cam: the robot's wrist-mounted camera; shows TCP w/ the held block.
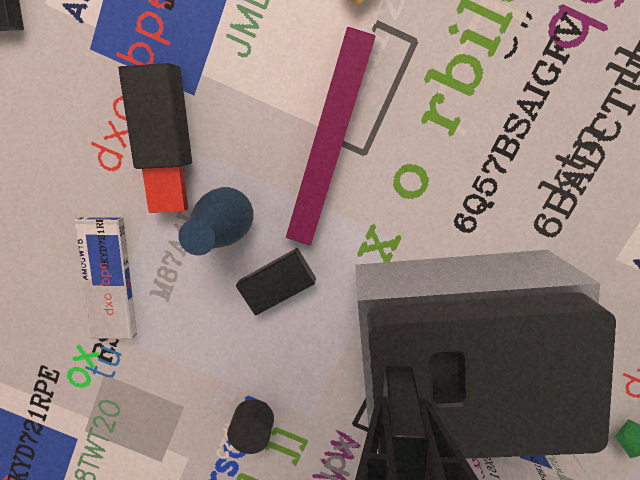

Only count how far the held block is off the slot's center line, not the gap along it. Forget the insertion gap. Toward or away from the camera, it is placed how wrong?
Too much toward the camera

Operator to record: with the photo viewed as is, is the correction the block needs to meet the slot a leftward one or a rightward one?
Rightward

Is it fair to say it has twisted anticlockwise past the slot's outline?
No

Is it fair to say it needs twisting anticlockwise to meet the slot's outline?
Yes

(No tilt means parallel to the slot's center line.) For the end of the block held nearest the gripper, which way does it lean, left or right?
left

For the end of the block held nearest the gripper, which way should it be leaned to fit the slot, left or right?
right

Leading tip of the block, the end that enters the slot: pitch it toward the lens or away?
Away
